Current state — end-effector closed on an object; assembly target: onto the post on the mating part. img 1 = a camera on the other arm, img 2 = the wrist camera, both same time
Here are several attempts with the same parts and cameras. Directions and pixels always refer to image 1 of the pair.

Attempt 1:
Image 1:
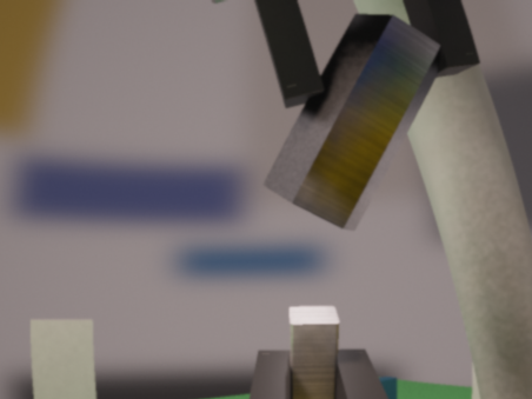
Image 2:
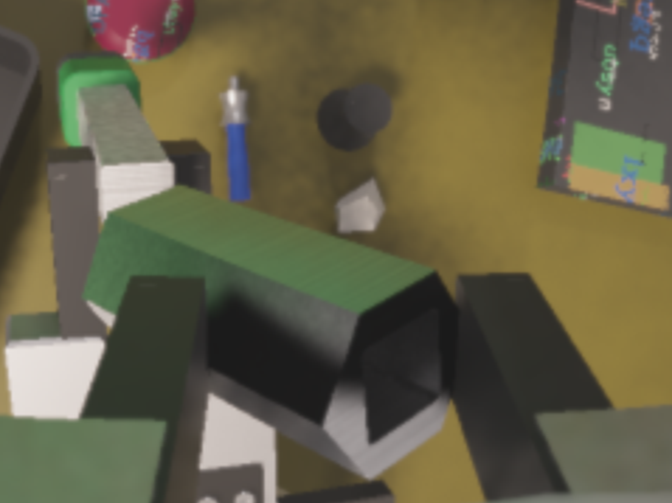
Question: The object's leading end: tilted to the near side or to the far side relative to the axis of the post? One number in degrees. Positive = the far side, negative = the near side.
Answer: -2.2
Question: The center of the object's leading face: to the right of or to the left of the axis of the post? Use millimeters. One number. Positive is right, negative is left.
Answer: -1.1
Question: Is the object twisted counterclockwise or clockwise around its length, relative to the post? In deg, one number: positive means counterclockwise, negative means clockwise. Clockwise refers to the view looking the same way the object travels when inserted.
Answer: +6.7
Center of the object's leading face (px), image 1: (309, 208)
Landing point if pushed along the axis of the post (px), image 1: (309, 317)
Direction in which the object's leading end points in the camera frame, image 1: [-0.46, 0.86, 0.24]
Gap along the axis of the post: 28.6 mm

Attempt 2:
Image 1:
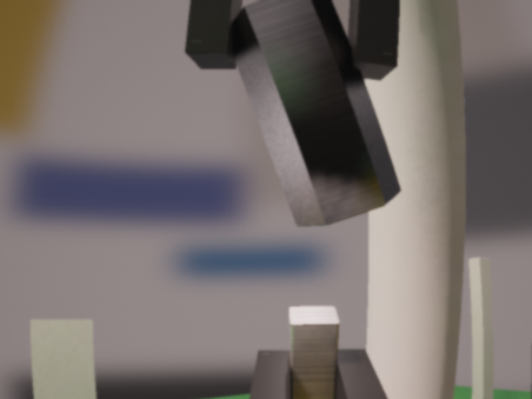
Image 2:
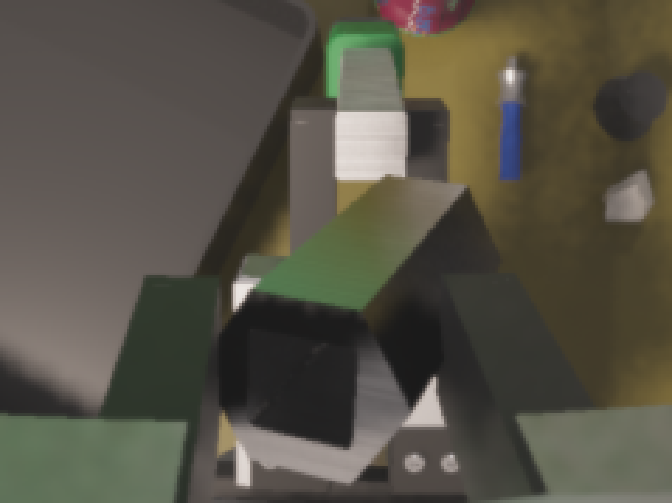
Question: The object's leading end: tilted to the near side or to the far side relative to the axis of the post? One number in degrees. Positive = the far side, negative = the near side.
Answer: +2.2
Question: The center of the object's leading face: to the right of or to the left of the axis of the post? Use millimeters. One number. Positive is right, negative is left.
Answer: +8.5
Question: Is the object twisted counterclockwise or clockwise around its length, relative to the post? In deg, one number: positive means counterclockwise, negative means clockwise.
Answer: -1.7
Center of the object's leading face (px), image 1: (349, 209)
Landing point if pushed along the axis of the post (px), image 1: (346, 327)
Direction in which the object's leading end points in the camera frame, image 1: [0.34, 0.90, 0.27]
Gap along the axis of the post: 29.2 mm

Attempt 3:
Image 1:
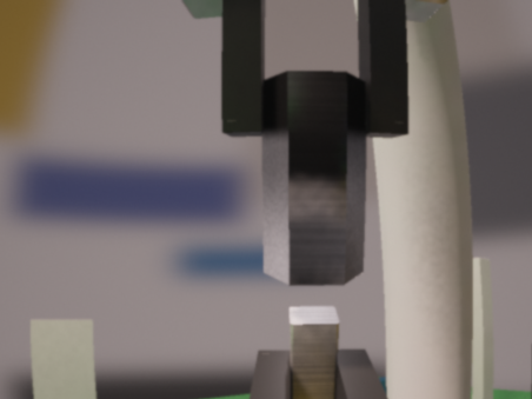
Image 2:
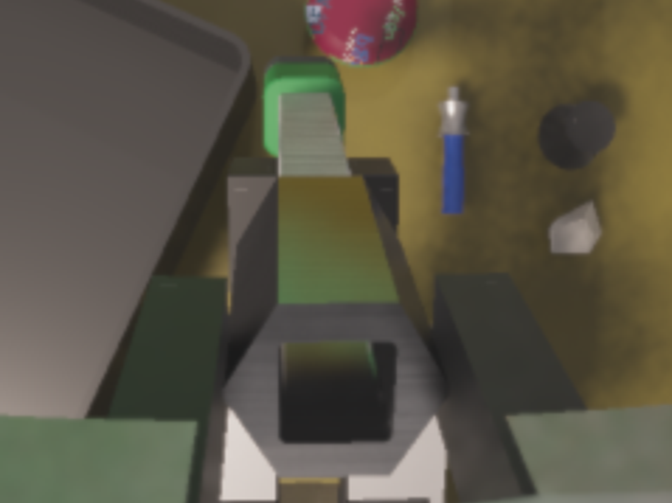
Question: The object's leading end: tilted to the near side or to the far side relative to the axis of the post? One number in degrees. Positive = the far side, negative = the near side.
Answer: 0.0
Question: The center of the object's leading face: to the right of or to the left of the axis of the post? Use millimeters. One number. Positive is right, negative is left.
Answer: 0.0
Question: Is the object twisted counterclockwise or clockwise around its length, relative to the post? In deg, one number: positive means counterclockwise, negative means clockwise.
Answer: 0.0
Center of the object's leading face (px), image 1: (314, 273)
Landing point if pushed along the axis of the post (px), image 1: (313, 314)
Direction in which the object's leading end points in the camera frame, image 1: [0.01, 0.96, 0.28]
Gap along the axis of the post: 11.5 mm
